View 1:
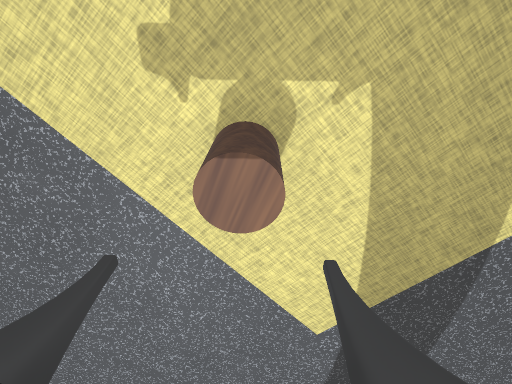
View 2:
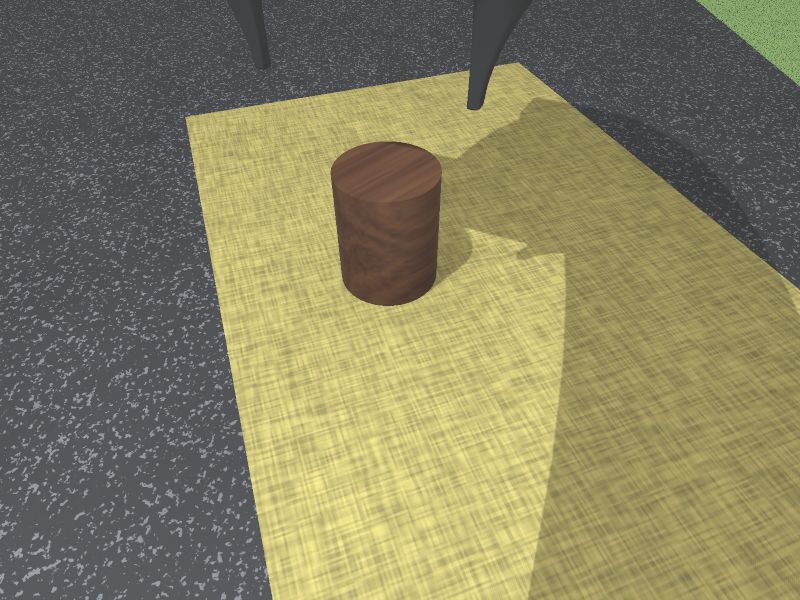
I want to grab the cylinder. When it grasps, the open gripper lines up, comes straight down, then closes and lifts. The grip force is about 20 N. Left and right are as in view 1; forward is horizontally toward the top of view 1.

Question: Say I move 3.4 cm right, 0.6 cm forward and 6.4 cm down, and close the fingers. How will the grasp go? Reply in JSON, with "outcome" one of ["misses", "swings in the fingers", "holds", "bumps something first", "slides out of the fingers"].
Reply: {"outcome": "bumps something first"}
